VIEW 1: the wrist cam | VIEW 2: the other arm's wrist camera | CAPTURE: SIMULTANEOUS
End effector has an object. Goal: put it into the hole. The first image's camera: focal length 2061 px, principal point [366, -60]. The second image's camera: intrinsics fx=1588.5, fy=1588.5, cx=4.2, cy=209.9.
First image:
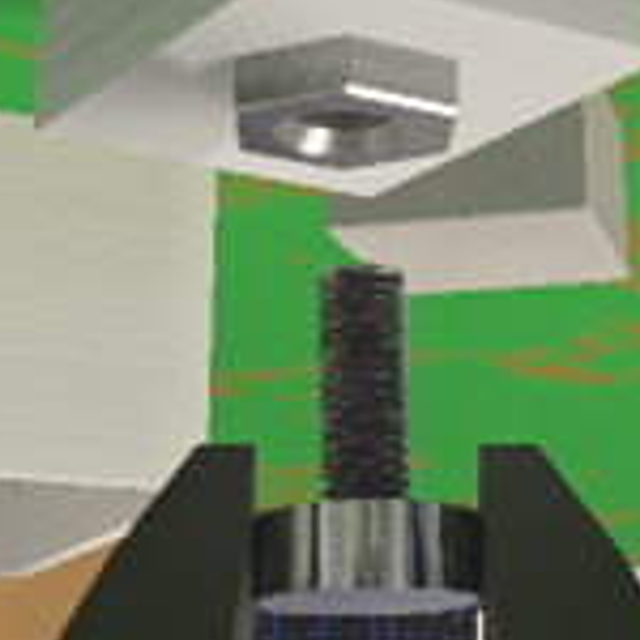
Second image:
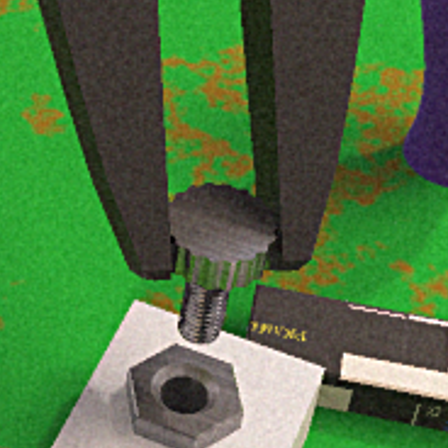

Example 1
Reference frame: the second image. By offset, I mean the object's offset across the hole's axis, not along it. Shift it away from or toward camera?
Toward

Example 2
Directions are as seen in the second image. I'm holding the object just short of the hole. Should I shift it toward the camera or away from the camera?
I should shift it toward the camera.

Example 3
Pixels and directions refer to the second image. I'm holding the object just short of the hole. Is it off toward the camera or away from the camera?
It's off away from the camera.

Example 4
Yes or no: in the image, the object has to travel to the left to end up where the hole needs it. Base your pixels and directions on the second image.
Yes

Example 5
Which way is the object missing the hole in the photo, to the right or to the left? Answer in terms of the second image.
It's missing it to the right.
